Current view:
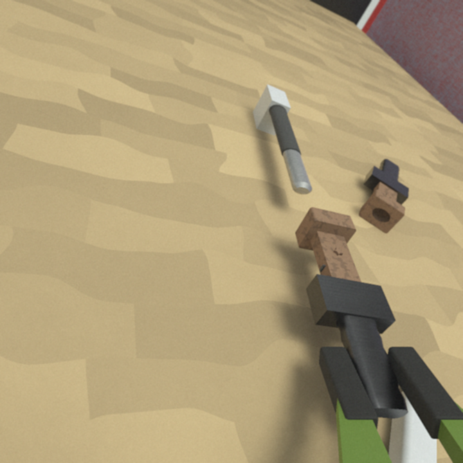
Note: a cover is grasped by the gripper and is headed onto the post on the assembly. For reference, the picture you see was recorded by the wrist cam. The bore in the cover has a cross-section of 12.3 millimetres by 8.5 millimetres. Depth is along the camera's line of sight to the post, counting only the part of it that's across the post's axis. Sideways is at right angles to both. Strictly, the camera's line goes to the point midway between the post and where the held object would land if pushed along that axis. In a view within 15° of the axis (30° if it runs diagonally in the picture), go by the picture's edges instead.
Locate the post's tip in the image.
(303, 190)
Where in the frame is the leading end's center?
(322, 224)
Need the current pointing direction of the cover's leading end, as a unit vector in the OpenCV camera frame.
[-0.07, -0.69, 0.72]
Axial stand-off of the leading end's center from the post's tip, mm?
27.1 mm
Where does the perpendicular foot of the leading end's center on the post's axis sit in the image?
(314, 225)
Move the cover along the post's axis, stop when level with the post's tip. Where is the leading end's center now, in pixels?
(310, 190)
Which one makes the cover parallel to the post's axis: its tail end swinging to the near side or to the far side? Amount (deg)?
0°
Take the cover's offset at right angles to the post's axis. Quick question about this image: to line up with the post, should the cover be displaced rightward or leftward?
It should be displaced leftward.
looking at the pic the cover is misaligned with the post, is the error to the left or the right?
to the right
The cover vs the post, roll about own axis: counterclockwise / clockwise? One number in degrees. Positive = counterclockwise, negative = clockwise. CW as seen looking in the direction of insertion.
6
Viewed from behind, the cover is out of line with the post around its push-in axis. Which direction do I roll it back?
Clockwise
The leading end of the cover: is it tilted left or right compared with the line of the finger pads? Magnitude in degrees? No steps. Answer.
Left, 4°
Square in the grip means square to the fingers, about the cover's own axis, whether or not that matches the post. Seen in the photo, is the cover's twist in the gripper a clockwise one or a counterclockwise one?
It's a clockwise twist.
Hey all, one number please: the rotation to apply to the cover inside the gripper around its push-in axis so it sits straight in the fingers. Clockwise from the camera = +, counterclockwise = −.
-19°
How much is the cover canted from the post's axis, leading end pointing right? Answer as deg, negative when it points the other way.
0
